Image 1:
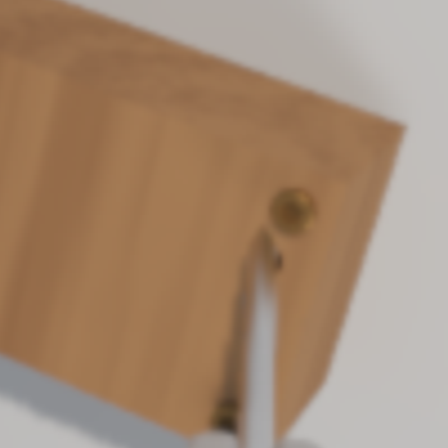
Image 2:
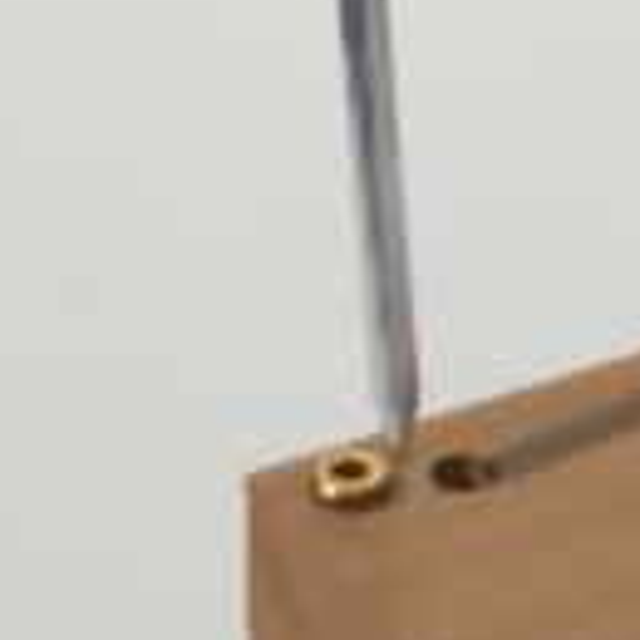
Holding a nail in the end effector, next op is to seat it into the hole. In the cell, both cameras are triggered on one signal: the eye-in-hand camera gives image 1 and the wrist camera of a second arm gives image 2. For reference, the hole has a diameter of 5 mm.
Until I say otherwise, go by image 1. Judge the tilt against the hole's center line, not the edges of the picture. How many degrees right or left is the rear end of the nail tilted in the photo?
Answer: 18.4° right.
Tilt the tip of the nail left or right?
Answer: Right
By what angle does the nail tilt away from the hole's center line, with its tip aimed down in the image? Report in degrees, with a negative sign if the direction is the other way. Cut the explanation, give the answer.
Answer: -10.6
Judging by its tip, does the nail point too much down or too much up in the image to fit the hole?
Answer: up
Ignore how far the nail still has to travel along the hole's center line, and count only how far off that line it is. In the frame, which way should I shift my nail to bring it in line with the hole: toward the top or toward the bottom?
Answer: bottom
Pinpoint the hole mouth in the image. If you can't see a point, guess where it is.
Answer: (263,259)
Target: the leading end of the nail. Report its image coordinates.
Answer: (263,226)
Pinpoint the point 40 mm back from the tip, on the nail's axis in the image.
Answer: (255,424)
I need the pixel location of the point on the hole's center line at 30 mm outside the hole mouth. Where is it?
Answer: (171,349)
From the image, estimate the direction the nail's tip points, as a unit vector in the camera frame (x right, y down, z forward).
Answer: [0.07, -0.48, 0.88]
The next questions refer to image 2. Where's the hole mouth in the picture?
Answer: (463,473)
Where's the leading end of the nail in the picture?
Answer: (401,469)
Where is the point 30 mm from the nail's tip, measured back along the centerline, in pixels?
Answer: (366,48)
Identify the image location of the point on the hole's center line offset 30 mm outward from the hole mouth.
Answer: (471,106)
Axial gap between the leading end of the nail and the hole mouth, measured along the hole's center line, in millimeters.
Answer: 2.5 mm
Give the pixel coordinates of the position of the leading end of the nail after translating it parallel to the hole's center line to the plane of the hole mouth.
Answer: (401,498)
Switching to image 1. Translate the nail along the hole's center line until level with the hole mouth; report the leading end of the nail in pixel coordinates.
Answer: (270,220)
